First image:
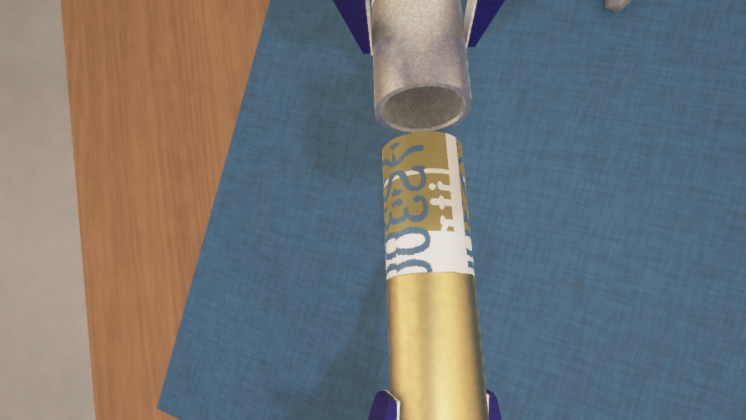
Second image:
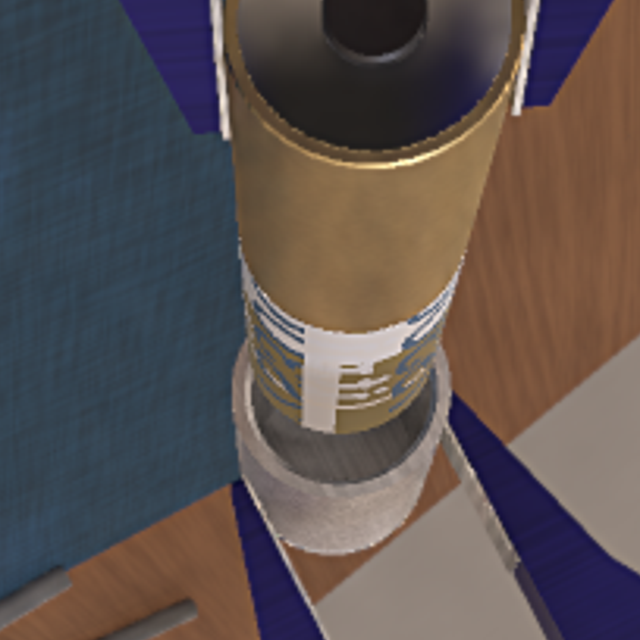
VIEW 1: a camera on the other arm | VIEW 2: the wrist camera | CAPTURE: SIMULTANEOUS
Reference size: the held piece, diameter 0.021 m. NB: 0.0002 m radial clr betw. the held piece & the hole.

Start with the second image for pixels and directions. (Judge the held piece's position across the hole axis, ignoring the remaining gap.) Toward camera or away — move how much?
2.4 mm toward the camera.

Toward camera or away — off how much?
2.4 mm away from the camera.

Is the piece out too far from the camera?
Yes
